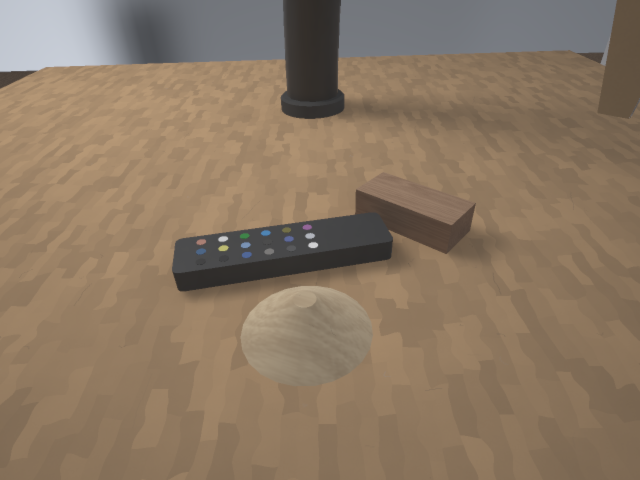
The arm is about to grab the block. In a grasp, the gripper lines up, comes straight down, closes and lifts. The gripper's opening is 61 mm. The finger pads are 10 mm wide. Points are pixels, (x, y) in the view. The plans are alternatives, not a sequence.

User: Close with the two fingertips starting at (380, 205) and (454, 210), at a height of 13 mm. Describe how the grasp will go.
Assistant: A finger hits the block on the way in.

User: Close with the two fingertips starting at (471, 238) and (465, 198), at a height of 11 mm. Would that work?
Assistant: No.

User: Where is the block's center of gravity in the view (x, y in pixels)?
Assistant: (412, 209)
